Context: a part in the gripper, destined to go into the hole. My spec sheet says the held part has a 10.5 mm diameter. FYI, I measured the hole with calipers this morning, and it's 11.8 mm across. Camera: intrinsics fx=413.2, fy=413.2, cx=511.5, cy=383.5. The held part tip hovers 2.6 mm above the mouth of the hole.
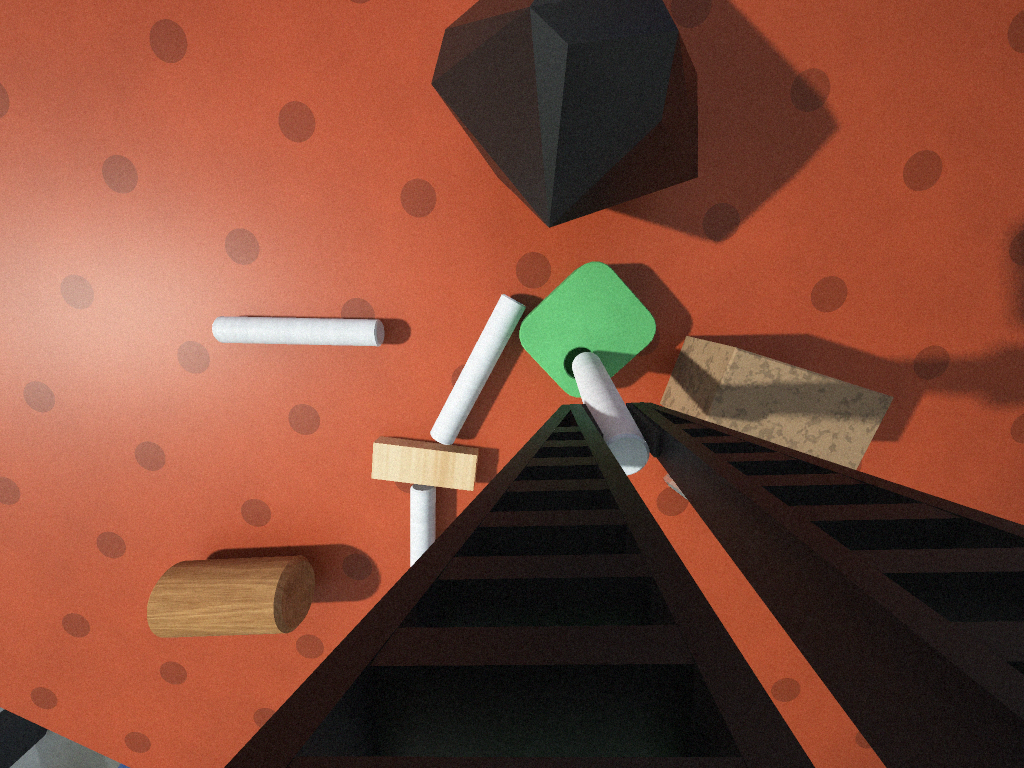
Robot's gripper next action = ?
Swing the part's tail end 9° up in the image, pivoting on its tip. Move the part 1.6 mm left. Then guide it straight in.
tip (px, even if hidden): (586, 365)
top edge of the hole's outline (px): (581, 347)
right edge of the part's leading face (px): (599, 365)
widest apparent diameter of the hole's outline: 32 px
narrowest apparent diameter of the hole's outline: 31 px
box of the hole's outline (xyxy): [564, 347, 597, 379]
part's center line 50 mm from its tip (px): (613, 427)
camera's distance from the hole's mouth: 15.3 cm
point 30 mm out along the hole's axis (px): (594, 379)
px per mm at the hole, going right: 2.7
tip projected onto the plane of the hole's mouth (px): (585, 364)
